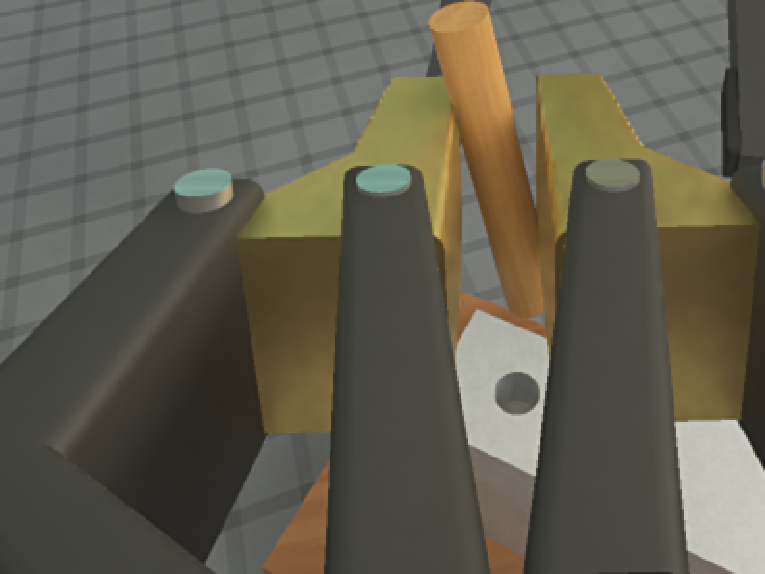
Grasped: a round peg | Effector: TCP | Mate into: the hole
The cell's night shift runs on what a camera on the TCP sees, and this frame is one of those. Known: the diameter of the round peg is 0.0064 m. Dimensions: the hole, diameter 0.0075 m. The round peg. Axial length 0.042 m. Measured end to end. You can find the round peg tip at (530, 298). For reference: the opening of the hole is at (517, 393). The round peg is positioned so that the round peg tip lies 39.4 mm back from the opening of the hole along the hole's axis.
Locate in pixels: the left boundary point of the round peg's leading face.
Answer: (506, 301)
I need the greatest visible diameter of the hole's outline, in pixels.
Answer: 46
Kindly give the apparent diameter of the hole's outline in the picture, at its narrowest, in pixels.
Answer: 44
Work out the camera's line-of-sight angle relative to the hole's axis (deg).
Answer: 28
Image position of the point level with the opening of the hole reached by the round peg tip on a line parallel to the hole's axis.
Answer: (528, 445)
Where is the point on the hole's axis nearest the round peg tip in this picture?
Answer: (516, 243)
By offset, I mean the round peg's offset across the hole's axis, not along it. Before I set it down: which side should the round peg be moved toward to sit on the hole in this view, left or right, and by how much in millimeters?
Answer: Left, 1.9 millimeters
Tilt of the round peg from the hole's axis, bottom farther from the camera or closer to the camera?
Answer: closer
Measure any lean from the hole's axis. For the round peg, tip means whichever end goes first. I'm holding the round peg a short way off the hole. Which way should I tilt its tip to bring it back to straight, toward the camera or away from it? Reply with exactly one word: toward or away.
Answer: away
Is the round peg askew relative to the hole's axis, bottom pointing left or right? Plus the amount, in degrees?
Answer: 11° right
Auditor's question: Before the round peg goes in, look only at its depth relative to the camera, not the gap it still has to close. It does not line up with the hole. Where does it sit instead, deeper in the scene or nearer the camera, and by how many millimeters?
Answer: Nearer the camera, 8.5 mm
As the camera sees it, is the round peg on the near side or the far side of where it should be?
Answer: the near side
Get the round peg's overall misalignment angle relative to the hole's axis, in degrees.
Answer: 14
